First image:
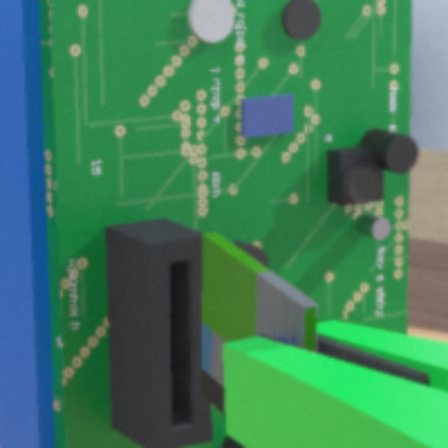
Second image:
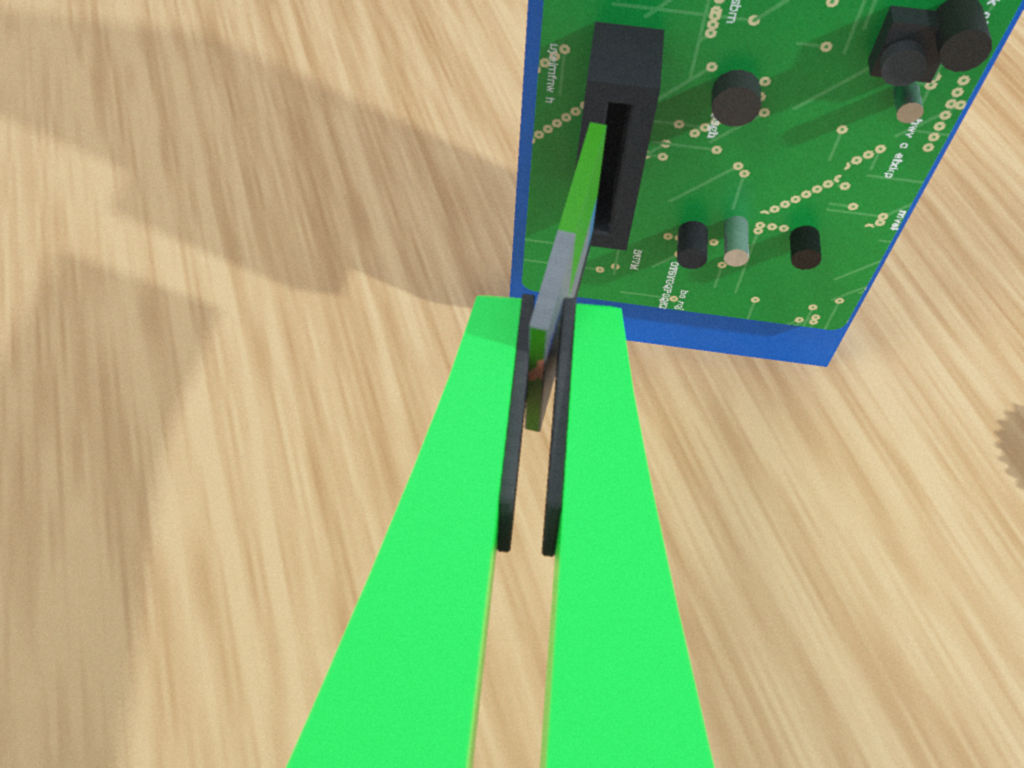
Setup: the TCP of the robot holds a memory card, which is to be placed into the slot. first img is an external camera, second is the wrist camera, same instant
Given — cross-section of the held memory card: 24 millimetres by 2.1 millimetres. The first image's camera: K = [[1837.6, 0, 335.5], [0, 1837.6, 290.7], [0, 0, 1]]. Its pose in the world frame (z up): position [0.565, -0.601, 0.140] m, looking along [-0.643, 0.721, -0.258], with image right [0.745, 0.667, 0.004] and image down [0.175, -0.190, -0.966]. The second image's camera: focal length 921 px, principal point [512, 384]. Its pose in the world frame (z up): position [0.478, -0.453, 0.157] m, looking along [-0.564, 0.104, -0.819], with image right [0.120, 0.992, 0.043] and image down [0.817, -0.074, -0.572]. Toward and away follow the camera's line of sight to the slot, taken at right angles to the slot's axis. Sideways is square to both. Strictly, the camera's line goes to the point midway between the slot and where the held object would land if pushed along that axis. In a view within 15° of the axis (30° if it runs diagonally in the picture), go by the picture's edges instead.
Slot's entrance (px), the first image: [181, 345]
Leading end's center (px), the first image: [208, 314]
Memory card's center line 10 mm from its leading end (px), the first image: [237, 337]
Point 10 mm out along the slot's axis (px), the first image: [215, 362]
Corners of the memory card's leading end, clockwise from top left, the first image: [201, 233], [215, 231], [214, 392], [201, 394]
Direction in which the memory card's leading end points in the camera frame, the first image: [-0.45, -0.31, 0.84]
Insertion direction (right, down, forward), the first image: [-0.55, -0.22, 0.80]
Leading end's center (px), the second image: [590, 189]
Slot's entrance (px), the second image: [608, 173]
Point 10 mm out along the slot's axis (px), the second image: [603, 220]
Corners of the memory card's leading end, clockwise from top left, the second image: [590, 121], [606, 124], [590, 246], [576, 243]
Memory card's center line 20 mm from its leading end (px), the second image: [557, 304]
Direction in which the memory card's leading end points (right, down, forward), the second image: [0.25, -0.83, 0.50]
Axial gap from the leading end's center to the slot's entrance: 12.7 mm
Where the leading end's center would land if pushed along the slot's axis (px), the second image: [598, 128]
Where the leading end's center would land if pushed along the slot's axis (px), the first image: [164, 294]
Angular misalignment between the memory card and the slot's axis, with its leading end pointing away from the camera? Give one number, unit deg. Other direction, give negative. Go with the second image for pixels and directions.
-4
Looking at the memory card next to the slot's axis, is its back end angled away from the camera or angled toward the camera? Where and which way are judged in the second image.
Away
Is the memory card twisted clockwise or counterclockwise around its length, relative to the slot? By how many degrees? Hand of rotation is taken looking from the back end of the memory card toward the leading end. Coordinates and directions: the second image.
1° counterclockwise
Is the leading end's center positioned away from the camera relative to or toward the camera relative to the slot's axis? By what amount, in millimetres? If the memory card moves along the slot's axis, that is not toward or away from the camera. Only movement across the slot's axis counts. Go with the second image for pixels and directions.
8.2 mm toward
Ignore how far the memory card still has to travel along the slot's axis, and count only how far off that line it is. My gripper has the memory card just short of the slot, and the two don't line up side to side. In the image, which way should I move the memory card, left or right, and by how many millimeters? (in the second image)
Right, 2.3 mm
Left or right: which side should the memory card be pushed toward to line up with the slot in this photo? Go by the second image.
right
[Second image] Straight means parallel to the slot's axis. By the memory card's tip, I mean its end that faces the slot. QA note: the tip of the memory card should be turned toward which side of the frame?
Left
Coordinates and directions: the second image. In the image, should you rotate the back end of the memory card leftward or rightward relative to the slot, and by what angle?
Rightward, 7°
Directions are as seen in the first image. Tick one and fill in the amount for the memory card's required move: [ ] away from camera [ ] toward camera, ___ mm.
Away from camera, 6.4 mm
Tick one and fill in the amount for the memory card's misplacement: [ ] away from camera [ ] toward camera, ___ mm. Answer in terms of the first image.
Toward camera, 6.4 mm
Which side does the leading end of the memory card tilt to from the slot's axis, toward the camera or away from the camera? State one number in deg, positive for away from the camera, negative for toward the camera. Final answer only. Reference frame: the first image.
3
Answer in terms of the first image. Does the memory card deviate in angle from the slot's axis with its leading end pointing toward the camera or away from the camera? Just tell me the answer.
Away
